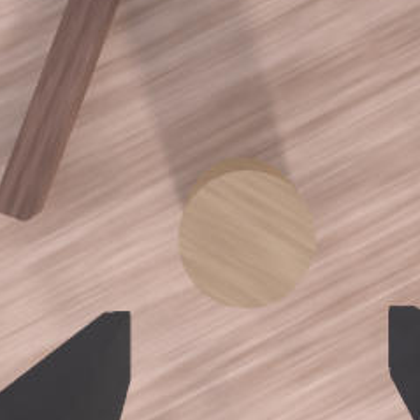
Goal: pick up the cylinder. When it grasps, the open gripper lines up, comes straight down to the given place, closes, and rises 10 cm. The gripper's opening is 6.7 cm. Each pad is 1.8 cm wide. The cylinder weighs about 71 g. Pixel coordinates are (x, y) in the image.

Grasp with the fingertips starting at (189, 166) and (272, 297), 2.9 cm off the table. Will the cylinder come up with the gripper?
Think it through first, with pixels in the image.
Way in: clear.
The fingers overlap it by 2.4 cm from their tips.
Width at the pads: 5.2 cm
Once gripped, the pads press on it head-on.
Weight: about 71 g
Center of mass: (244, 224), 0.6 cm horizontally from the middle of where it's gripped
The pads can hold that.
Answer: Yes.
